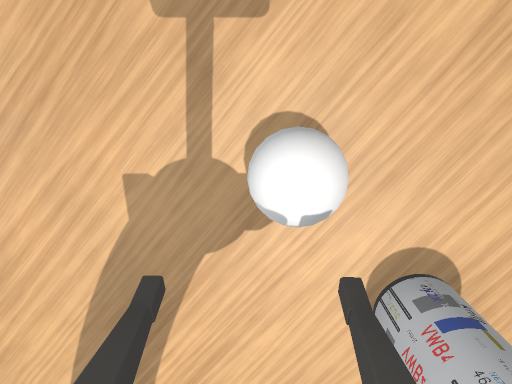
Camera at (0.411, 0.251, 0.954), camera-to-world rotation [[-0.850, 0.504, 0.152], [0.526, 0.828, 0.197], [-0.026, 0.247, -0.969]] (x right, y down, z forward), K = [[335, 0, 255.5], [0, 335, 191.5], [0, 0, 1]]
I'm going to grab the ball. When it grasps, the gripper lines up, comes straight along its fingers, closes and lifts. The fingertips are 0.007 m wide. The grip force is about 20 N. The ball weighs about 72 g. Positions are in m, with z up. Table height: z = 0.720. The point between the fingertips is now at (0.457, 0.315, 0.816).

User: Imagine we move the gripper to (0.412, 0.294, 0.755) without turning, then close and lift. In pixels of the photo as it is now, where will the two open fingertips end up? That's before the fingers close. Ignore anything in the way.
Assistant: (234, 170) and (368, 170)

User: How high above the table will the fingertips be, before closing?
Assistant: 0.035 m

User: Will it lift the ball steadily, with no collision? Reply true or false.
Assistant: true

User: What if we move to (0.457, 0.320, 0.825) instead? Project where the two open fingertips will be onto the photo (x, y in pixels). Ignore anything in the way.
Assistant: (165, 303) and (349, 305)

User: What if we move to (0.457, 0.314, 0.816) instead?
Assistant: (163, 281) and (337, 283)

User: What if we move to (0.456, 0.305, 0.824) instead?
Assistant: (148, 274) and (334, 275)

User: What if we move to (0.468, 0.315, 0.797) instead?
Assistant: (158, 274) and (312, 275)

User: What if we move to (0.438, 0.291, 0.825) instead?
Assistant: (163, 228) and (357, 229)

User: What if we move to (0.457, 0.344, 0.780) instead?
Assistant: (211, 290) and (349, 291)

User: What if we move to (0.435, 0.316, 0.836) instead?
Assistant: (196, 286) and (400, 287)

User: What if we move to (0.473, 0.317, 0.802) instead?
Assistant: (150, 287) and (307, 288)
